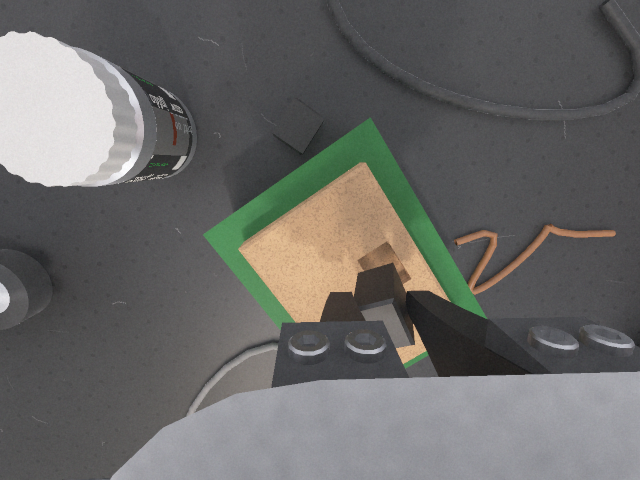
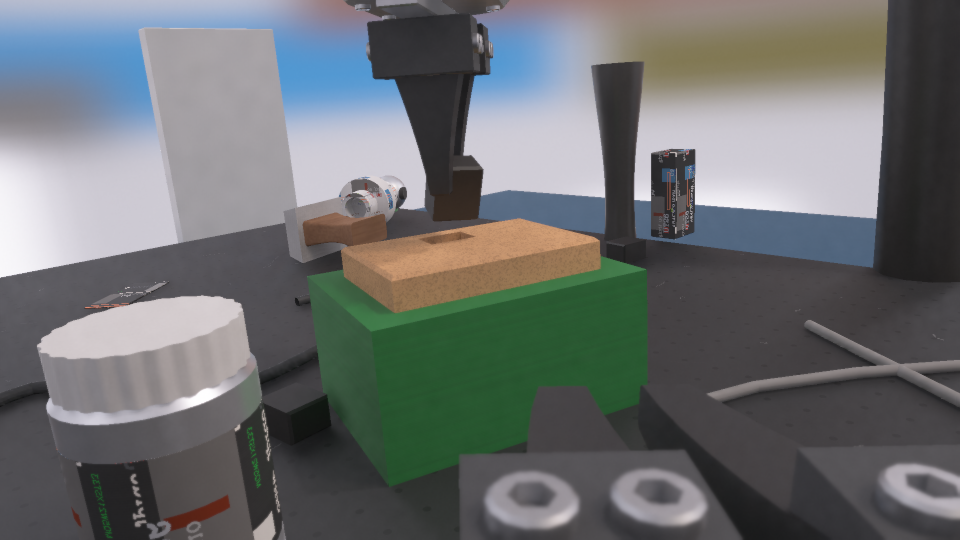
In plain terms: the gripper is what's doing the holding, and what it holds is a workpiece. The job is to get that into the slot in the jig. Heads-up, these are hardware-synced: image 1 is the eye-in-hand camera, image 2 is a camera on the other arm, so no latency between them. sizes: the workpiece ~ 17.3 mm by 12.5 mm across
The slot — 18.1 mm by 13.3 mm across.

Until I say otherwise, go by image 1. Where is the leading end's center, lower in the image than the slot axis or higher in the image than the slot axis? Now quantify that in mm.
lower, 2.7 mm
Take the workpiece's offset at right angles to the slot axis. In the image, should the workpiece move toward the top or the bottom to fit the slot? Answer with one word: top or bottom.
top
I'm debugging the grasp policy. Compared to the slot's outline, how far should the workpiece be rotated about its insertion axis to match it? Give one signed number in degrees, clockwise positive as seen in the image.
-9°
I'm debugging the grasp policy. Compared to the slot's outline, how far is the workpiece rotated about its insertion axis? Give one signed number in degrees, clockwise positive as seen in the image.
9°
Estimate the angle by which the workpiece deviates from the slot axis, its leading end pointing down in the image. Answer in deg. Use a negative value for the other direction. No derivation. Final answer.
-11
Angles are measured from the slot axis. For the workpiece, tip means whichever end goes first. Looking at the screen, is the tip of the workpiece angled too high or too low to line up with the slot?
Too high
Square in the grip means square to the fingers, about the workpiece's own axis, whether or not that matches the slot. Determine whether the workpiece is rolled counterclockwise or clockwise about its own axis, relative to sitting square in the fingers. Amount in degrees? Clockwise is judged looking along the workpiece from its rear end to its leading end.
counterclockwise, 26°
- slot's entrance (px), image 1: (384, 269)
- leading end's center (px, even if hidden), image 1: (384, 286)
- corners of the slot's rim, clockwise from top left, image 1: (356, 260), (387, 240), (411, 278), (381, 297)
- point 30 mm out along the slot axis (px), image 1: (411, 308)
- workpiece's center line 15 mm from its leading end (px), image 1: (383, 315)
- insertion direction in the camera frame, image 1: [-0.04, -0.26, 0.97]
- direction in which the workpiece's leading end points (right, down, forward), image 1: [0.20, -0.44, 0.88]
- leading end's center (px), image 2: (450, 214)
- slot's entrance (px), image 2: (446, 237)
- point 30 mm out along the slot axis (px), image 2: (440, 157)
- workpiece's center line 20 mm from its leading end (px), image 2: (455, 163)
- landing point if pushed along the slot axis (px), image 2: (452, 238)
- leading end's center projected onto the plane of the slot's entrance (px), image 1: (378, 276)
